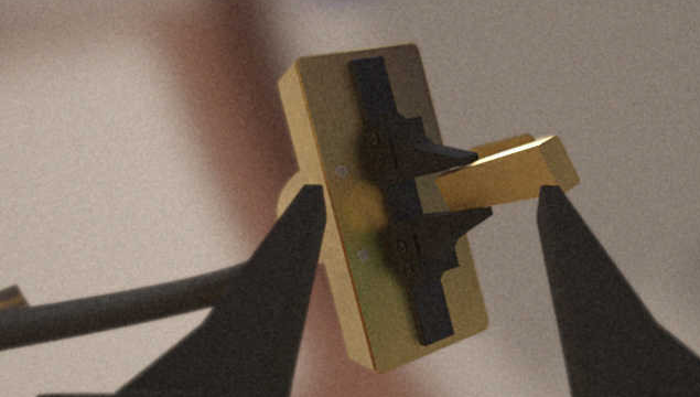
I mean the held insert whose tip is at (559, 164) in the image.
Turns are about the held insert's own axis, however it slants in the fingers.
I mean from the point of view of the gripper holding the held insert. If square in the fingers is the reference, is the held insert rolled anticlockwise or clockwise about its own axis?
clockwise

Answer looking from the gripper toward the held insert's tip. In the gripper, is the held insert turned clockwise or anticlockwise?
clockwise
